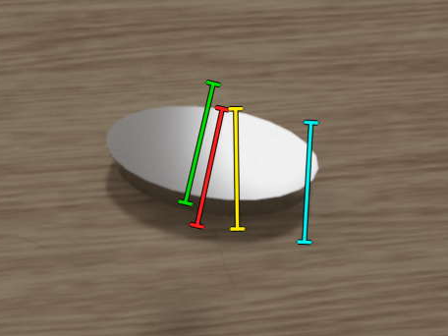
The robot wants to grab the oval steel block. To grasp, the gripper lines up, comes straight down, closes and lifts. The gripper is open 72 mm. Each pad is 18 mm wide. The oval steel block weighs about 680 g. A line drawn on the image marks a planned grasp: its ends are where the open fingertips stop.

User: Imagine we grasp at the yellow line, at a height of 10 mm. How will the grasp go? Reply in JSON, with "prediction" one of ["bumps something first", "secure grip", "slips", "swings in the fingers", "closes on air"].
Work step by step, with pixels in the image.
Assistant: Open fingertips: (237, 228) and (235, 108)
Way in: clear.
The fingers overlap it by 10 mm from their tips.
Width at the pads: 52 mm
Once gripped, the pads press on it about 5° from head-on.
Weight: about 680 g
Center of mass: (210, 160), 14 mm horizontally from the middle of where it's gripped
The pads can hold that.
Answer: {"prediction": "secure grip"}
